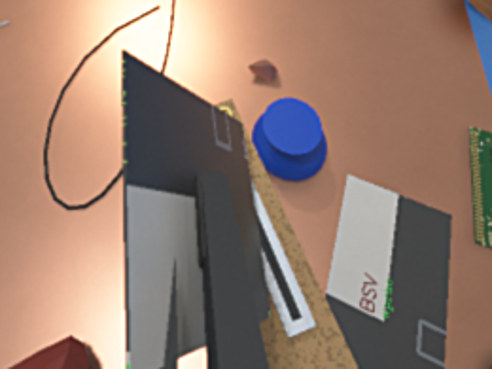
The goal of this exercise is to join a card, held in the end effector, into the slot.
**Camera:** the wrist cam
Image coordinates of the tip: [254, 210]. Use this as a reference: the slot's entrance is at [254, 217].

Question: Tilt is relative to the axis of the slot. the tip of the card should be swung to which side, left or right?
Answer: left

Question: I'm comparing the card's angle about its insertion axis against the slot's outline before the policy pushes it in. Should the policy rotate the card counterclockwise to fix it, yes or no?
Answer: Yes.

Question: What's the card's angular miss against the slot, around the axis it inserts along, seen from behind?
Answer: 18 degrees clockwise

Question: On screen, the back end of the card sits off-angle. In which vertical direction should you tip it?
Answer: Up

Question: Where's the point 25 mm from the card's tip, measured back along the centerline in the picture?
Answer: [229, 205]

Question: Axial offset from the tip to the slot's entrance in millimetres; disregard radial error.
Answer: Can't tell exactly when looking along the axis: about 0 to 11 mm. A look from the side would help.

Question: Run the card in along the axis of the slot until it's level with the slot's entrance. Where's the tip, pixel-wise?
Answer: [254, 215]

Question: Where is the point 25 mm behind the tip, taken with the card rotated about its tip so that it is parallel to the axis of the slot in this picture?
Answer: [256, 185]

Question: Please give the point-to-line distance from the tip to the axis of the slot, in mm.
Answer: 0.4
